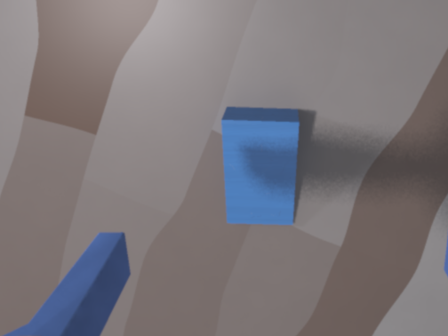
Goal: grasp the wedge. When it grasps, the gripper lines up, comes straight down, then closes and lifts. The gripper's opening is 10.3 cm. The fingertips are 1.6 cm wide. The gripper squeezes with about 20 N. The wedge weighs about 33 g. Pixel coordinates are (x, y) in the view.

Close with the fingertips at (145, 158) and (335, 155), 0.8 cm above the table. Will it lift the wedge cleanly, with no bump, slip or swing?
Yes
